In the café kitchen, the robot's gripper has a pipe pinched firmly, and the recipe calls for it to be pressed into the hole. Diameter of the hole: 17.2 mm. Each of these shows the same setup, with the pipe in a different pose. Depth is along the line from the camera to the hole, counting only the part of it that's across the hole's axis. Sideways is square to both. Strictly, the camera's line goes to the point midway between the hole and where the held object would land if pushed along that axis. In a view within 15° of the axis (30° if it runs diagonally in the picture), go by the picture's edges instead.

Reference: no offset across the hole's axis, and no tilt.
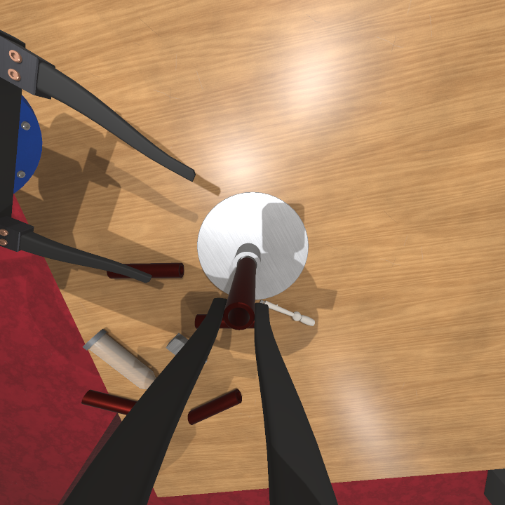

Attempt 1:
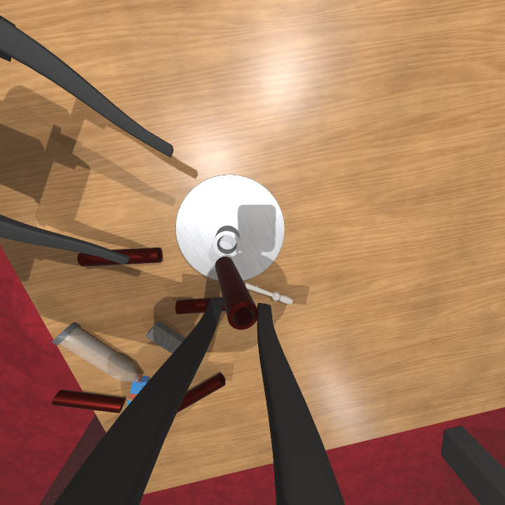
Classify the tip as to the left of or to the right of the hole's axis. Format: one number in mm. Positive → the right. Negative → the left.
-0.1
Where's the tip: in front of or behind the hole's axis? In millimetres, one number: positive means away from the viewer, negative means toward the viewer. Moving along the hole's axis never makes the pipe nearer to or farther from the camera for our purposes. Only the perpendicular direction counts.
14.3
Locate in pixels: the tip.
(224, 265)
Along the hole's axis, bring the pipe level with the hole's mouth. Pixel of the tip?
(225, 260)

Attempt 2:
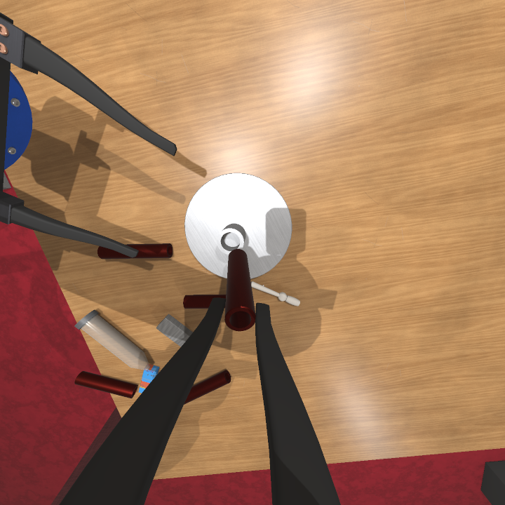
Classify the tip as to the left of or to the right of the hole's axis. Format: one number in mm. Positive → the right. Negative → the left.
11.2
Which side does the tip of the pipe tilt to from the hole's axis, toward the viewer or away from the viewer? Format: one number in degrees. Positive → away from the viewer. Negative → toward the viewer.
-4
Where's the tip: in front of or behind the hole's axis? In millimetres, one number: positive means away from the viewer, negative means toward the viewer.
5.7
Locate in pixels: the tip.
(237, 257)
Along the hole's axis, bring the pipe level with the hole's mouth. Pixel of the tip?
(239, 252)

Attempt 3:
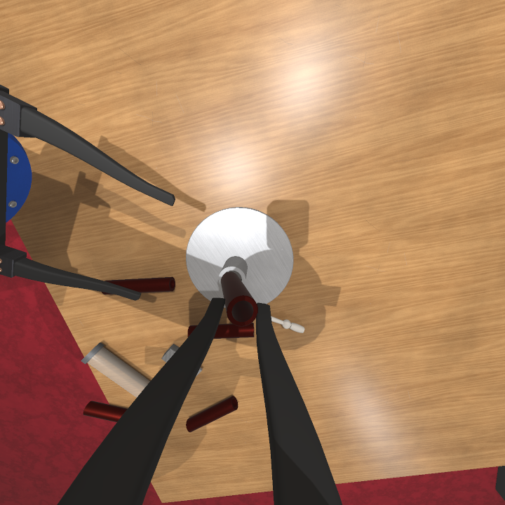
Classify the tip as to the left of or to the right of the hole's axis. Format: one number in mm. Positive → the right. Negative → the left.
-1.3
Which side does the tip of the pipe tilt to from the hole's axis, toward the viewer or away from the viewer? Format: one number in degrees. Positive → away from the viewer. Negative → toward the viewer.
15
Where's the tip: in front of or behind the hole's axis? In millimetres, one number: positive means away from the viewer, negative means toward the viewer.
-1.8
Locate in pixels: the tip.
(230, 280)
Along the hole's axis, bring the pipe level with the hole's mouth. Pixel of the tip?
(231, 277)

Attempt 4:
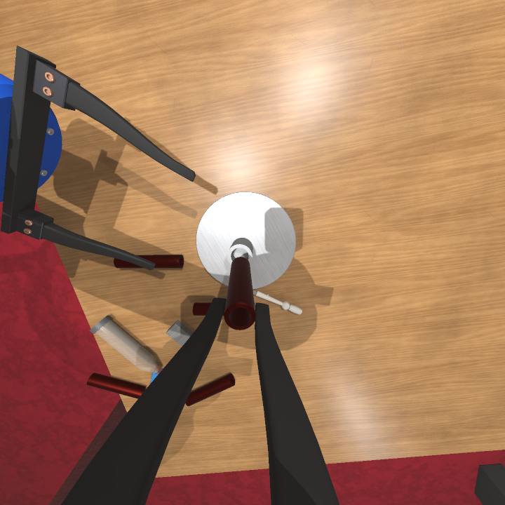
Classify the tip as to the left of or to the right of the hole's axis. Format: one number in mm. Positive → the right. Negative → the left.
2.9
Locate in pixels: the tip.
(240, 265)
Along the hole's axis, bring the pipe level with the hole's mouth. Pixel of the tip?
(242, 256)

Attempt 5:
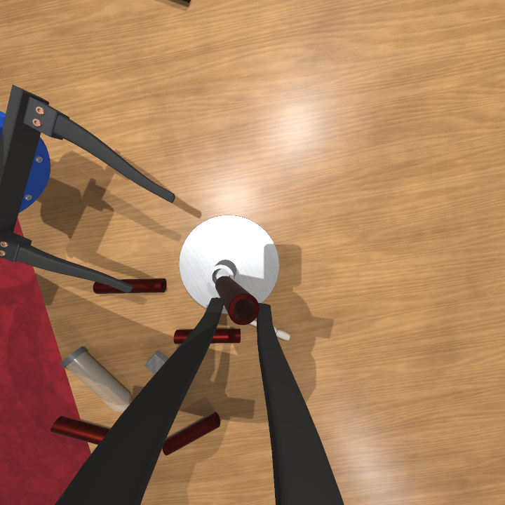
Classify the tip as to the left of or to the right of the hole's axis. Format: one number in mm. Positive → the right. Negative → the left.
6.2
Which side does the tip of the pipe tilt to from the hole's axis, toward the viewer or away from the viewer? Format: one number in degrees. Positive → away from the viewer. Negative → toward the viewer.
13
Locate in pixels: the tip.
(224, 285)
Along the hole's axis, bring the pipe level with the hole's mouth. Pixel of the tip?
(227, 278)
